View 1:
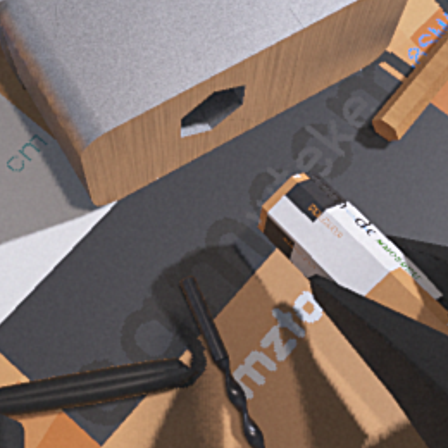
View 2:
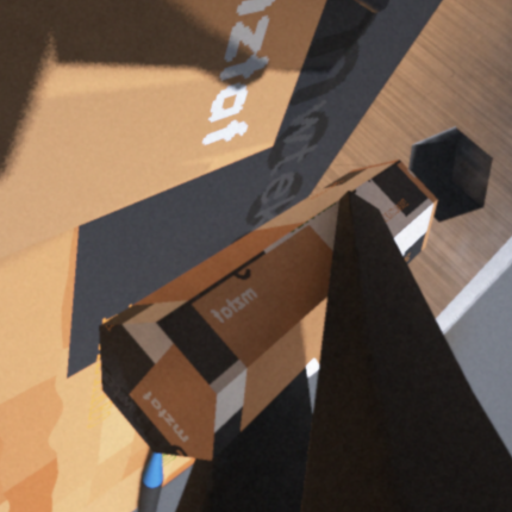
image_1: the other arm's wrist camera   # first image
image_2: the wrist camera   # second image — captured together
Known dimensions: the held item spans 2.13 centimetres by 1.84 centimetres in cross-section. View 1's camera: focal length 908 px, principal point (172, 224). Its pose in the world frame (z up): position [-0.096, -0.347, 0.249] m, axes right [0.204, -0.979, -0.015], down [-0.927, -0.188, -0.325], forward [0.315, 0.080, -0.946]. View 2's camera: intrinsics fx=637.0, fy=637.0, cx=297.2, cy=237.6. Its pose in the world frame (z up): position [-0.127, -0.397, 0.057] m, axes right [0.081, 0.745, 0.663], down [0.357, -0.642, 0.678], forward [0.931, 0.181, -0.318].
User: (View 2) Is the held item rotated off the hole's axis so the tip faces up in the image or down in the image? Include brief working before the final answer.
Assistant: Tip at (388, 208)
50 mm back along its center line: (239, 325)
If it were straight, that would be at (228, 252)
The difference has a component of 74.4 px down in the image
At about 7.18 px/mm, that's 74.4 / 7.18 = 10.4 mm
Its back end leans asin(10.4 / 50) = 12° that way, so its tip points up in the image
Answer: Up
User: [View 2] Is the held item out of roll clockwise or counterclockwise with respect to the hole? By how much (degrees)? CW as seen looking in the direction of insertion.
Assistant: Clockwise, 9°
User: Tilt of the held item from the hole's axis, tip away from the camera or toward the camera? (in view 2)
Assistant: Toward
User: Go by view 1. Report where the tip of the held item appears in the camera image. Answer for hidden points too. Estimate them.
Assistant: (285, 199)
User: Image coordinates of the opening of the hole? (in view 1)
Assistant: (212, 111)
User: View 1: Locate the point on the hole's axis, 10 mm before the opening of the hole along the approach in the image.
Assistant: (231, 140)
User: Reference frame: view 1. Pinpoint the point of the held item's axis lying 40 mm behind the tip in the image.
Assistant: (395, 307)
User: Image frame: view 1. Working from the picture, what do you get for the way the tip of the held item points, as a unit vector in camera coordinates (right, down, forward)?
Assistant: [-0.63, -0.68, 0.39]
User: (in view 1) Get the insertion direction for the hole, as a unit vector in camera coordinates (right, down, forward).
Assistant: [-0.50, -0.82, 0.29]
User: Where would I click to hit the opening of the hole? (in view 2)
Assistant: (447, 175)
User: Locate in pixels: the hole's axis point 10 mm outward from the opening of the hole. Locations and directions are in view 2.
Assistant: (431, 178)
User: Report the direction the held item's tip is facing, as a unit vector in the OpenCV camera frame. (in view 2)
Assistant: [0.53, -0.37, 0.76]
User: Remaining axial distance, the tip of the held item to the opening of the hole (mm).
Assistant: 32.7 mm
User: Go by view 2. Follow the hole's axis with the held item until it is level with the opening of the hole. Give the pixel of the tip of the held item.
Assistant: (448, 191)
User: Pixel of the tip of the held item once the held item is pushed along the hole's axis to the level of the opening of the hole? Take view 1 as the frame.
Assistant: (221, 102)
